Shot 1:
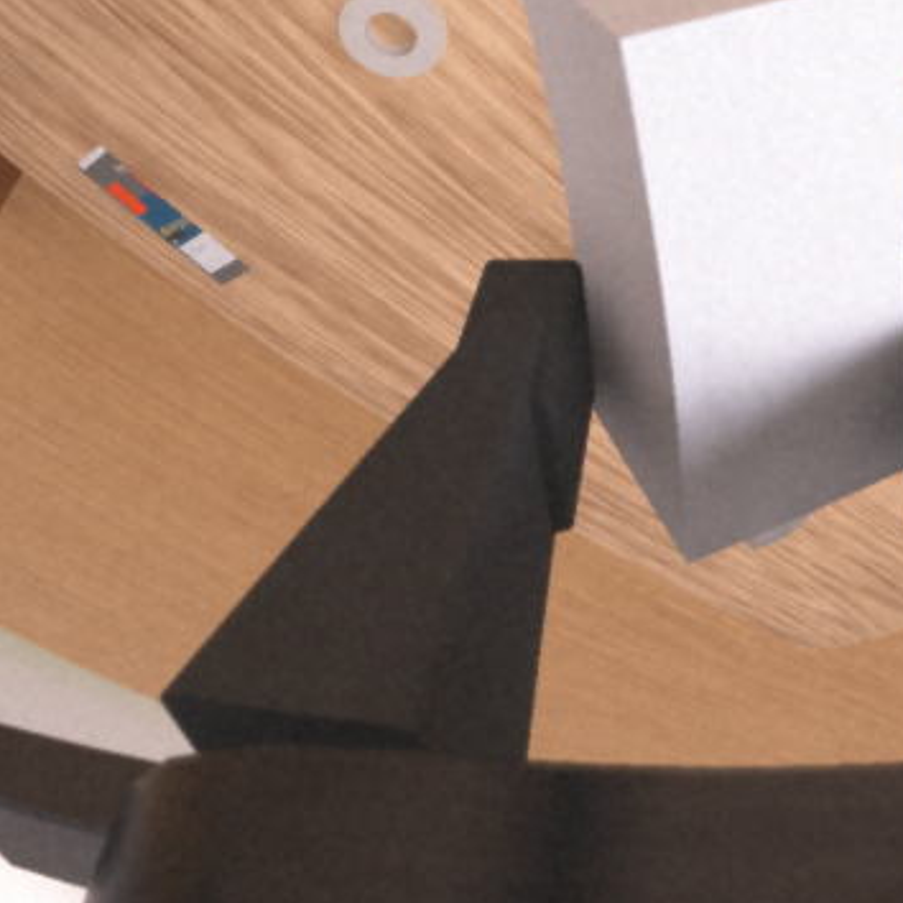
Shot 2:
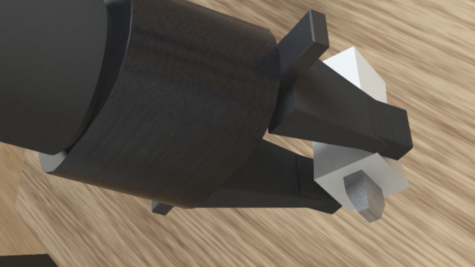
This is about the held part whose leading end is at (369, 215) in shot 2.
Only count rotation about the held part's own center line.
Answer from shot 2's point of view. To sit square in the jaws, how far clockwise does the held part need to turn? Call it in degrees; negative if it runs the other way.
-27

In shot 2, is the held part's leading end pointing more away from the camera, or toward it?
Toward

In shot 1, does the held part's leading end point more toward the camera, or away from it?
Away
